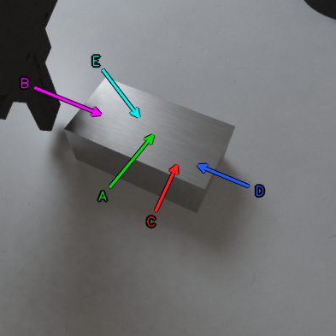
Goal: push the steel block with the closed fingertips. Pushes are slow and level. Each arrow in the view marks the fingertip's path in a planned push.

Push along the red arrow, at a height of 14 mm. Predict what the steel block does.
It slides, and turns counterclockwise by about 30° (seen from above).

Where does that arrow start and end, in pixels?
From [155, 210] to [176, 165]
